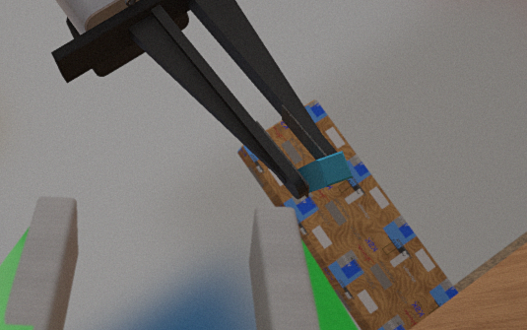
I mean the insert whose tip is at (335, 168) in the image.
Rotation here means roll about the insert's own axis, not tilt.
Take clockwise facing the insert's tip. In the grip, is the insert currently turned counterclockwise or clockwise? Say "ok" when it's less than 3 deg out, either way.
Clockwise

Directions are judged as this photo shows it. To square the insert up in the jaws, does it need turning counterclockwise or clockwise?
Counterclockwise

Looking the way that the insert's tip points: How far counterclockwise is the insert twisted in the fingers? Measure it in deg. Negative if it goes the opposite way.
+12
